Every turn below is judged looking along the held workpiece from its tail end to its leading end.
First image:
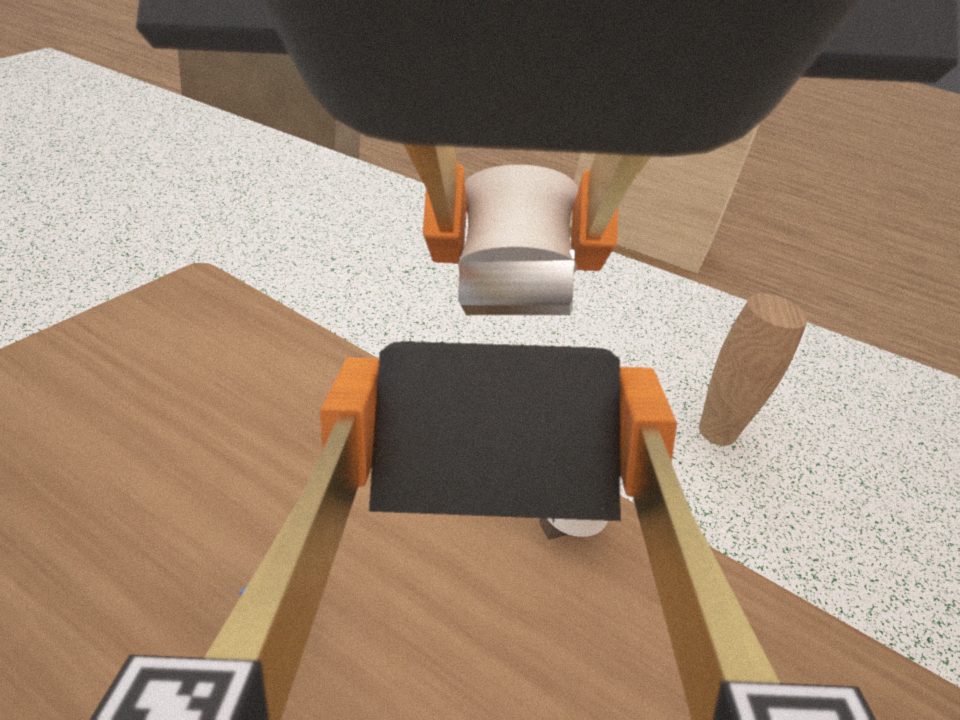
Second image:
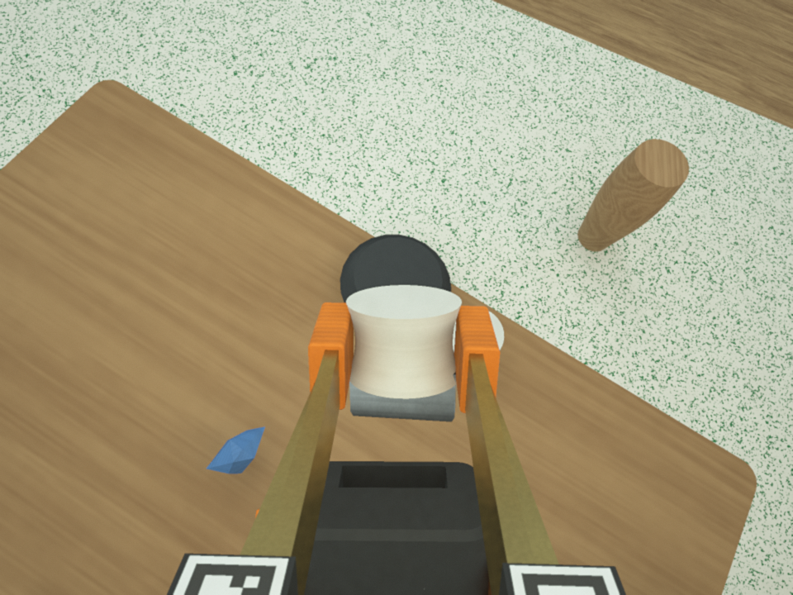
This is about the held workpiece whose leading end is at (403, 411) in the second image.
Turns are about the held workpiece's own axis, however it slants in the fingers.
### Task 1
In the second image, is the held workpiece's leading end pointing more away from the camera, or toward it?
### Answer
Away
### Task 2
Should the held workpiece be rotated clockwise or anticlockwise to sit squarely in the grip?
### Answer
Anticlockwise
